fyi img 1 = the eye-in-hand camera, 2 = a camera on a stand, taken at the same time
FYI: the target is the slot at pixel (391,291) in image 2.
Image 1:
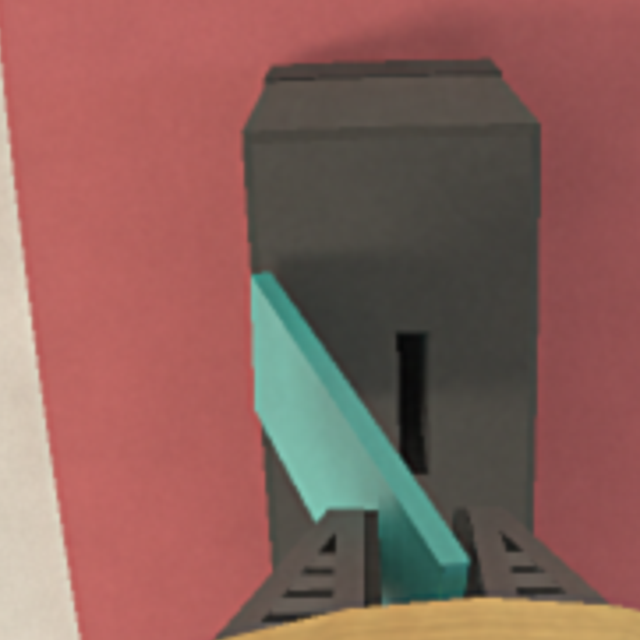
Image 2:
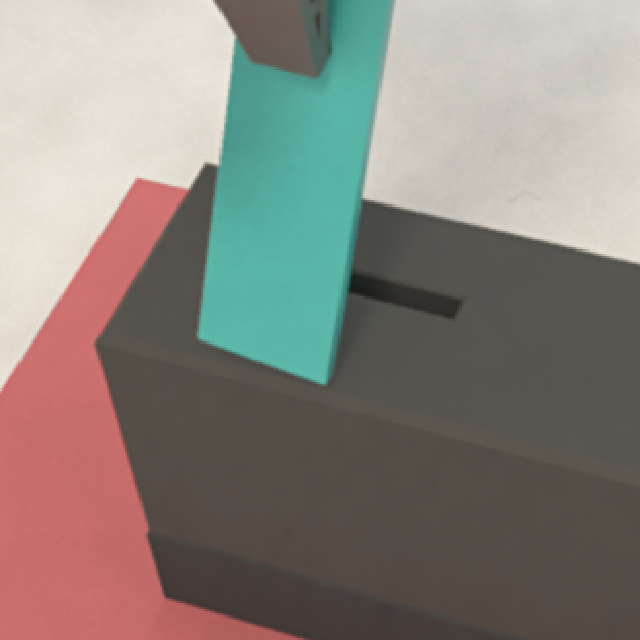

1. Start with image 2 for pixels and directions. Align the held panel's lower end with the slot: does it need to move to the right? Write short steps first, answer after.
Tip at [264, 357], slot at [391, 291]
Gap along the axis ≈ 4.1 mm
Pushed straight in, it lands at [268, 374]
Its miss has a component of 134.7 px to the left
Scale that way ≈ 6.43 px/mm
Offset = 134.7 / 6.43 = 20.9 mm
So: yes
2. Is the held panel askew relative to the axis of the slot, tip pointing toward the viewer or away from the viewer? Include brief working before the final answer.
Tip at [264, 357]
30 mm back along its center line: [288, 195]
If it were straight, that would be at [239, 227]
The difference has a component of 31.7 px away from the viewer
At about 5.12 px/mm, that's 31.7 / 5.12 = 6.2 mm
Its back end leans asin(6.2 / 30) = 12° that way, so its tip points toward the viewer
So: toward
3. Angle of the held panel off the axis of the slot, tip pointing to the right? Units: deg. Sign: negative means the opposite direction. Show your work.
Tip at [264, 357]
30 mm back along its center line: [288, 195]
If it were straight, that would be at [239, 227]
The difference has a component of 52.4 px to the right
At about 7.05 px/mm, that's 52.4 / 7.05 = 7.4 mm
Its back end leans asin(7.4 / 30) = 14° that way, so its tip points to the left
So: -14
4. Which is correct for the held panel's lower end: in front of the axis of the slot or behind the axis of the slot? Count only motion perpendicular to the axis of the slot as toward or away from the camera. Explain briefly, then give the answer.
Image 2: tip at [264, 357], slot at [391, 291]
Image 1: tip at [262, 342], slot at [412, 405]
Let g be the gap along the axis, d the offset away from image 2's camera, and s the offset to the right in image 2
s ≈ -21.0 mm
In image 2 it looks -7.7 mm out along the axis: 0.64 g + 0.77 d + 0.04 s = -7.7
In image 1 it looks -20.1 mm across the axis (right is positive): 0.91 d + 0.42 s = -20.1
Solving: g = 4.2 mm, d = -12.4 mm
So: in front
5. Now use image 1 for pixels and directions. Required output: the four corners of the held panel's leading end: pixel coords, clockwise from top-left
[249, 274], [269, 271], [273, 407], [255, 409]
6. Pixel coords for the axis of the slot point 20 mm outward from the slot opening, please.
[418, 461]
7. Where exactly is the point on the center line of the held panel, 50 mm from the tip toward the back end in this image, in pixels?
[374, 527]
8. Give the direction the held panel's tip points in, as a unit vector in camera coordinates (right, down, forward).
[-0.30, -0.56, 0.77]
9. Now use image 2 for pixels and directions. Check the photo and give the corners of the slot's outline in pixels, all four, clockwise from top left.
[330, 265], [463, 297], [454, 317], [320, 284]
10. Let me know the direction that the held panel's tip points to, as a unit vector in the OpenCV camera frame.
[-0.17, 0.85, 0.49]
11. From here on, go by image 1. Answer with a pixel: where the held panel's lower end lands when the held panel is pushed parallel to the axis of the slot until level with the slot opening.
[264, 333]
